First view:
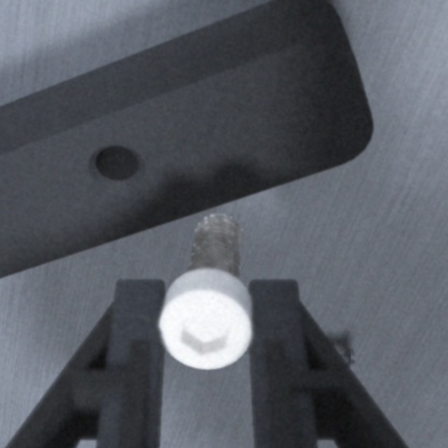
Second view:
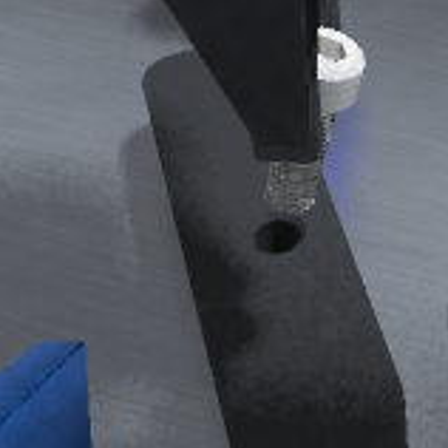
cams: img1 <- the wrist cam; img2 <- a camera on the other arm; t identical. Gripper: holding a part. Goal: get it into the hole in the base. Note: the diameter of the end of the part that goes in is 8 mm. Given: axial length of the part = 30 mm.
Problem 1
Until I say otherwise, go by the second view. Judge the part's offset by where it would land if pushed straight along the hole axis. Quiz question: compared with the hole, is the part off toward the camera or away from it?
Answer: Toward it
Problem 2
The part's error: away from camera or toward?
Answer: Toward the camera.
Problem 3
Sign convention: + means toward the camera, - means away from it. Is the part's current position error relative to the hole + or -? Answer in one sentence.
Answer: The error is +.
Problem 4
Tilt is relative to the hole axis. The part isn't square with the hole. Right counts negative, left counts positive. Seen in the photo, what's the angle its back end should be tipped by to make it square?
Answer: 15°
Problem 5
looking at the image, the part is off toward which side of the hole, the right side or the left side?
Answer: the right side
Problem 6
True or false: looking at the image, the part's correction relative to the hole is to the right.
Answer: False
